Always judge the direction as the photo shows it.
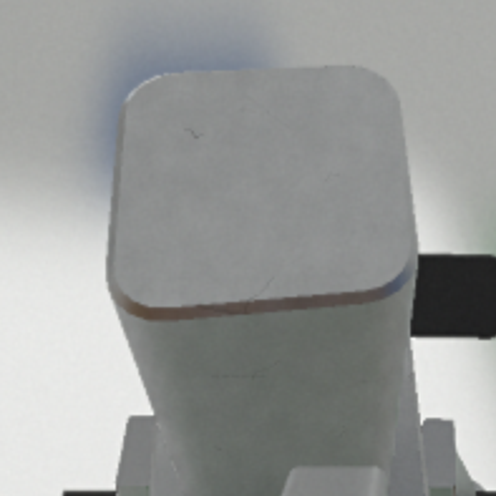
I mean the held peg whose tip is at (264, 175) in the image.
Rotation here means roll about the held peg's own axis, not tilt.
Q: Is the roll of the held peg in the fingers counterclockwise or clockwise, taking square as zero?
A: Counterclockwise

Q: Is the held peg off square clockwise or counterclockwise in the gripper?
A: Counterclockwise
